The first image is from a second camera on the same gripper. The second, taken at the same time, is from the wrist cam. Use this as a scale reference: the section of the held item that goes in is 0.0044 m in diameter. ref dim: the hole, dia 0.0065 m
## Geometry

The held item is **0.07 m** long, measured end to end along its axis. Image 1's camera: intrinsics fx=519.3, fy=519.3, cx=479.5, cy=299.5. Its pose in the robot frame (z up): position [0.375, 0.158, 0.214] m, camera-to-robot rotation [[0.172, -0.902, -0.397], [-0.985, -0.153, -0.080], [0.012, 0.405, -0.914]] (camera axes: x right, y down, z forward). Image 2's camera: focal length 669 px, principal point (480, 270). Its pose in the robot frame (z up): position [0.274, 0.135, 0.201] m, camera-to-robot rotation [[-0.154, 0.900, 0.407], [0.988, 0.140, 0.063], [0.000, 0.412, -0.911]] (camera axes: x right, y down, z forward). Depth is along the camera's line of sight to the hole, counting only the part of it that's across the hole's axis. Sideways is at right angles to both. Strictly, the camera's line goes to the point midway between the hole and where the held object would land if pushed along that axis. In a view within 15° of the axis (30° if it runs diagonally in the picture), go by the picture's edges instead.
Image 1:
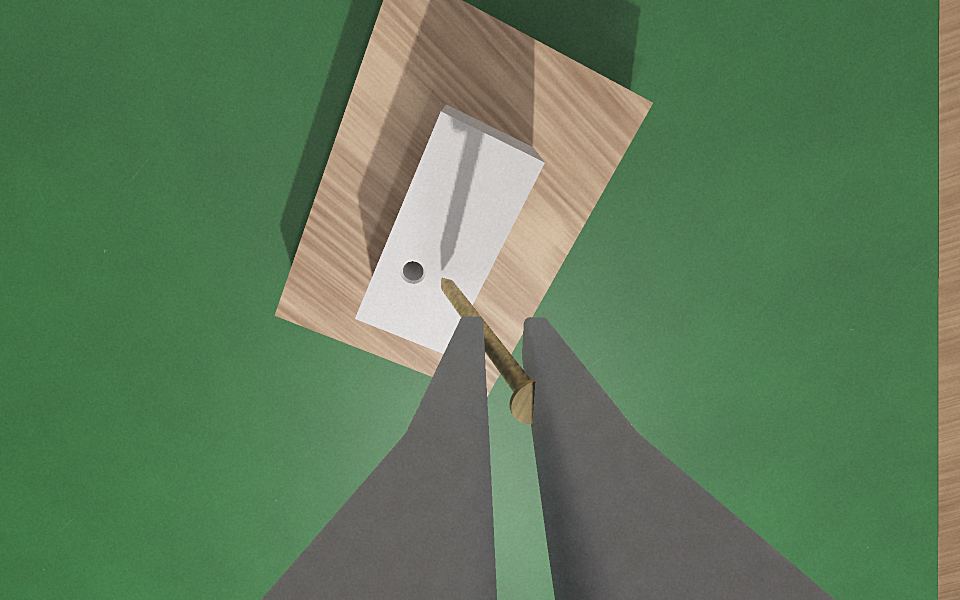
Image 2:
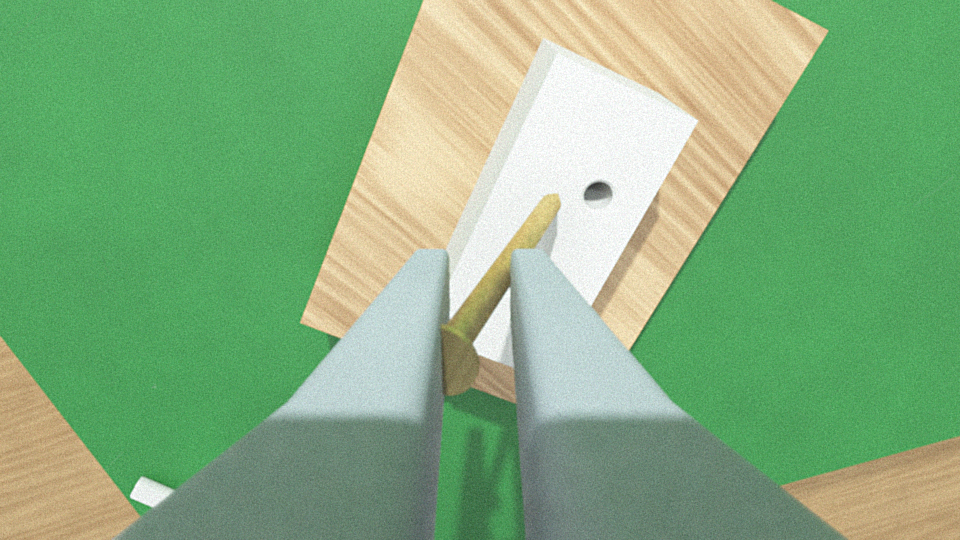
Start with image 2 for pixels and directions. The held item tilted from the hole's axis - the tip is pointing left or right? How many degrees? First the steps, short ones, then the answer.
Tip at (557, 194)
50 mm back along its center line: (487, 294)
If it were straight, that would be at (593, 300)
The difference has a component of 95.4 px left
At about 6.75 px/mm, that's 95.4 / 6.75 = 14.1 mm
Its tail end leans asin(14.1 / 50) = 16° that way, so its tip points right
So: right, 16 deg
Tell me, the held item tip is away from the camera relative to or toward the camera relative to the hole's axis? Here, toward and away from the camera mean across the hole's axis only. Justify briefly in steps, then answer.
Image 2: tip at (557, 194), hole at (598, 197)
Image 1: tip at (442, 278), hole at (412, 271)
Let g be the gap along the axis, d the offset away from image 2's camera, and s the offset to the right in image 2
s ≈ -7.8 mm
In image 2 it looks -4.6 mm out along the axis: 0.35 g + 0.93 d + 0.07 s = -4.6
In image 1 it looks -0.6 mm out along the axis: 0.37 g - 0.68 d + 0.63 s = -0.6
Solving: g = 2.2 mm, d = -5.2 mm
So: toward
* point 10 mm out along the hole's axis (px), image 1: (409, 283)
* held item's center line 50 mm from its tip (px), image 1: (499, 355)
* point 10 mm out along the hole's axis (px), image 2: (606, 212)
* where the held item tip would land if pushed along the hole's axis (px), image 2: (556, 191)
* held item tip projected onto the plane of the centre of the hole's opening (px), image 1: (442, 276)
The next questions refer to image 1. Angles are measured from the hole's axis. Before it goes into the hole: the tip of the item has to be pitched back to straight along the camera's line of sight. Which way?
Toward the lens
